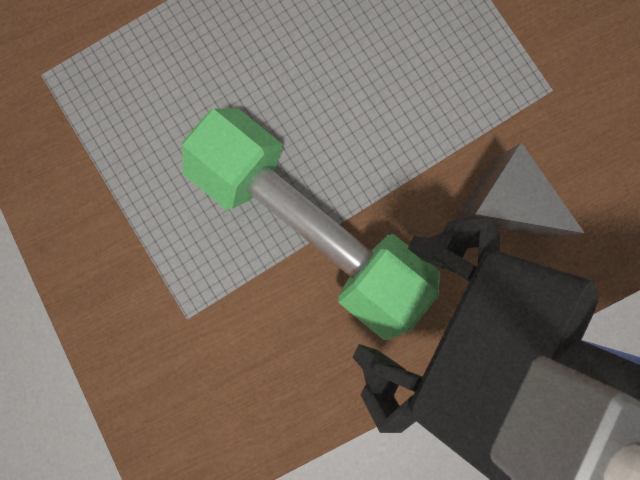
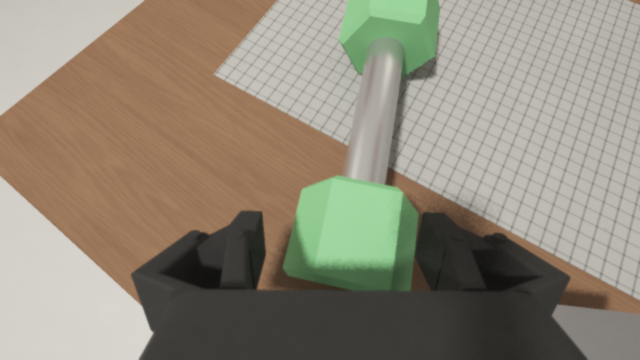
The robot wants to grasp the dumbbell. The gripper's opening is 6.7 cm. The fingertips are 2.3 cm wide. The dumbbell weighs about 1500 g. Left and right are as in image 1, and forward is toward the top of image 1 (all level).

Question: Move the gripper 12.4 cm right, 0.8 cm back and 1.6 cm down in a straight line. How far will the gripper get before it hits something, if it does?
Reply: All the way
